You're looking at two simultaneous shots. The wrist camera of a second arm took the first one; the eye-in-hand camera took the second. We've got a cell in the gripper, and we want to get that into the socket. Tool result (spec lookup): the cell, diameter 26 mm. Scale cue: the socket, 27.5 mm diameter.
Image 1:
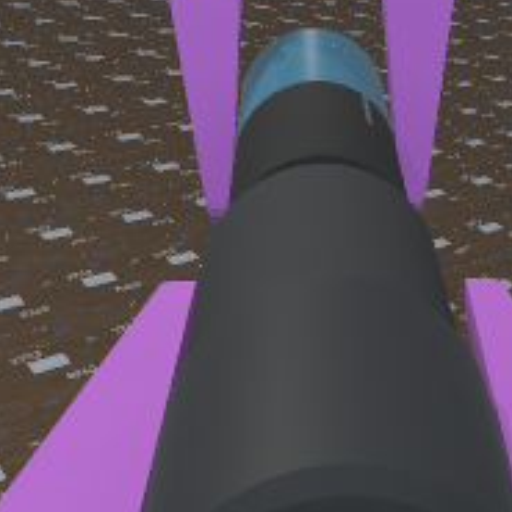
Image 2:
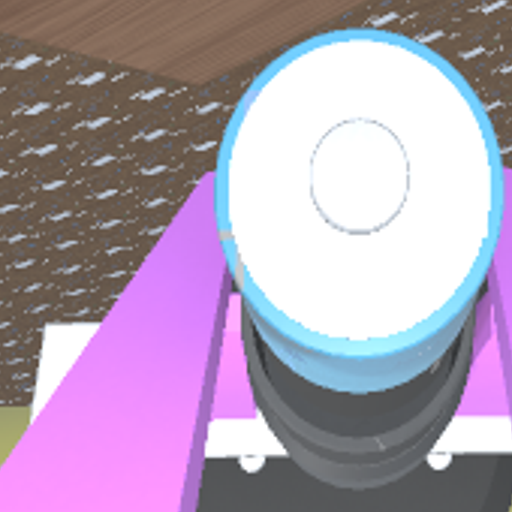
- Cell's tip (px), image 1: (320, 252)
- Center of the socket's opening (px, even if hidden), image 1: (320, 282)
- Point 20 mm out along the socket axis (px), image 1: (316, 200)
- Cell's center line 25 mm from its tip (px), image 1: (315, 163)
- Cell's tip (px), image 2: (360, 282)
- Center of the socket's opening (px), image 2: (358, 298)
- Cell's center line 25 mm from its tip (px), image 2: (359, 238)
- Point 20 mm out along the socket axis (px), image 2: (358, 268)
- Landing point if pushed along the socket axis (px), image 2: (360, 293)
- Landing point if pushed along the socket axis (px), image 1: (322, 287)
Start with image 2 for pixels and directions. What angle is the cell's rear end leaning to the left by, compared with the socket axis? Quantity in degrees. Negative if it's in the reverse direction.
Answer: 0
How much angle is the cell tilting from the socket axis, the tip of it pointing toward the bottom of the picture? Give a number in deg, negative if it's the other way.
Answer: 0
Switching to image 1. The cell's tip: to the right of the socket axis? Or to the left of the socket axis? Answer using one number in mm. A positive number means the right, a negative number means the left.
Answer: 0.2
